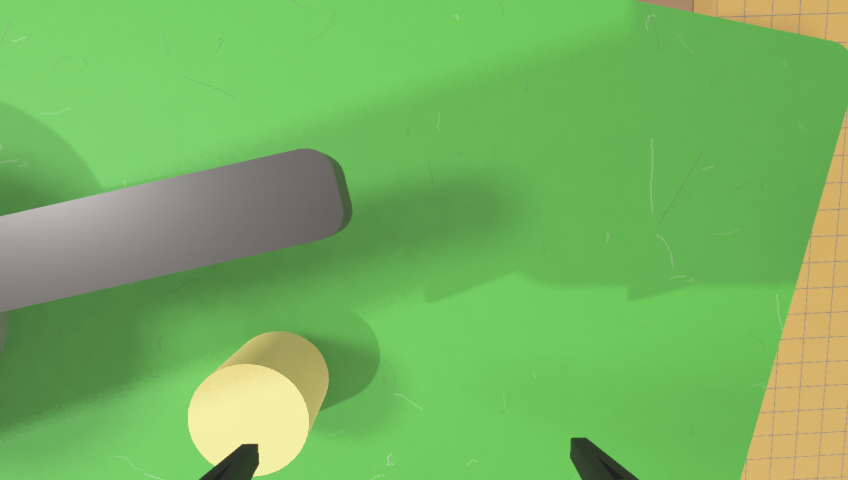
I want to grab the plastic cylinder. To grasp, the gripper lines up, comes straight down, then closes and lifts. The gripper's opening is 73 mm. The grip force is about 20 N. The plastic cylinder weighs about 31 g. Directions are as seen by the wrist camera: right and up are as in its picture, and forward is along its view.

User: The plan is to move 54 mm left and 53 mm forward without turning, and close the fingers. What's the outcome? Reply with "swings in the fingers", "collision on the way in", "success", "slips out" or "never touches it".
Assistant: success

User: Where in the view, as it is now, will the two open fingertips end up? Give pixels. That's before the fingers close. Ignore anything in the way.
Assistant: [171, 375] and [371, 373]
